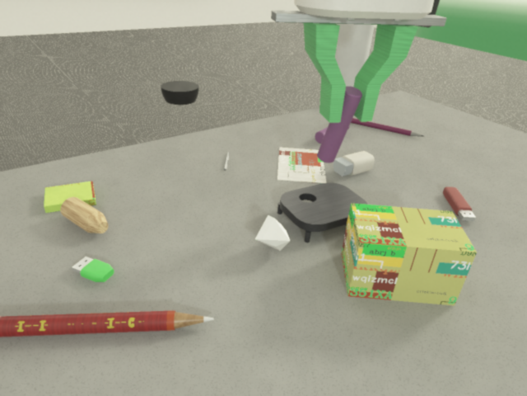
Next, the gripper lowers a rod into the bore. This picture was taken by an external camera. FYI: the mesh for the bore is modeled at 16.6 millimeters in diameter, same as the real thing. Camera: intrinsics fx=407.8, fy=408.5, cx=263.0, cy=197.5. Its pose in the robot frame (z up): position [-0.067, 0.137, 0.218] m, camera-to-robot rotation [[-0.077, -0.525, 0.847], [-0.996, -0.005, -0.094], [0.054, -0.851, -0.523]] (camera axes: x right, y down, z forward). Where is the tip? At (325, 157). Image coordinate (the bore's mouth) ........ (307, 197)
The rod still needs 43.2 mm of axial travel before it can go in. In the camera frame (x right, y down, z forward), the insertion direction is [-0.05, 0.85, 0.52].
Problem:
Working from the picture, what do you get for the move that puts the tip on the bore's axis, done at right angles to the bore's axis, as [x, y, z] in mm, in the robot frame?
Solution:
[2.7, 10.5, 0.0]

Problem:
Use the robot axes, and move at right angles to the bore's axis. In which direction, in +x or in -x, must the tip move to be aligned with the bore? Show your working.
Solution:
Move right ≈ -10.9 mm, along [-0.25, -0.97, 0.00]
Move away from the camera ≈ 0.0 mm, along [0.97, -0.25, 0.00]
x: -10.9 × -0.25 + 0.0 × 0.97 = 2.7 mm
=> +x

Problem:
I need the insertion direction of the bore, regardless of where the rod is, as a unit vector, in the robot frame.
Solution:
[0.00, 0.00, -1.00]

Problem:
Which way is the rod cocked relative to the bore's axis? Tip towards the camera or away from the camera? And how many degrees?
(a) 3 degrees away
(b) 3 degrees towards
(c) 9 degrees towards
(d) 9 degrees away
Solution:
d

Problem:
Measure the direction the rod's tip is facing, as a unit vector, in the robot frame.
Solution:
[0.20, 0.16, -0.97]

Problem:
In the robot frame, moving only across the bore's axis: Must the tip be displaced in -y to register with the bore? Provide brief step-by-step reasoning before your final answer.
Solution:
Move right ≈ -10.9 mm, along [-0.25, -0.97, 0.00]
Move away from the camera ≈ 0.0 mm, along [0.97, -0.25, 0.00]
y: -10.9 × -0.97 + 0.0 × -0.25 = 10.6 mm
=> No
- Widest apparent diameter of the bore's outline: 18 px
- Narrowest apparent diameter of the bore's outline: 9 px
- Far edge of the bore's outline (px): (308, 193)
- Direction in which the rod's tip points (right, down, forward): [-0.22, 0.72, 0.66]
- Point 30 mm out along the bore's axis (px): (311, 169)
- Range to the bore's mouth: 38.8 cm
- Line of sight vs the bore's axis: 59 degrees
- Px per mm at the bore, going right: 1.1
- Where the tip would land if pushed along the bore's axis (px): (319, 199)
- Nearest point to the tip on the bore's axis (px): (313, 156)
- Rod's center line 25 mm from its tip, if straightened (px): (329, 131)
